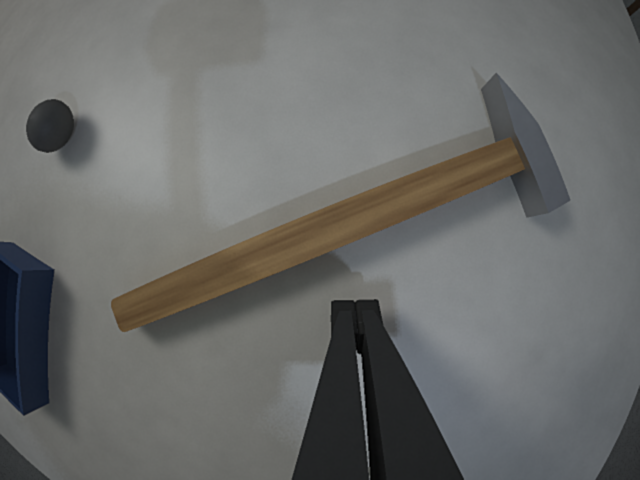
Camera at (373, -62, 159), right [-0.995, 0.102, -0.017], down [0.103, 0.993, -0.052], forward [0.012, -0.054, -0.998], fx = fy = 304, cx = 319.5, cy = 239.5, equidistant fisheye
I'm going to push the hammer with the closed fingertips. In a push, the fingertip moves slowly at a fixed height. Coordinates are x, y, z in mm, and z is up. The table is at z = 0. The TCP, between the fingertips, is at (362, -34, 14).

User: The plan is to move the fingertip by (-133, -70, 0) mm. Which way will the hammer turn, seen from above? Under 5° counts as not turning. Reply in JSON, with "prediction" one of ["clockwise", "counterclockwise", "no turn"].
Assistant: {"prediction": "counterclockwise"}
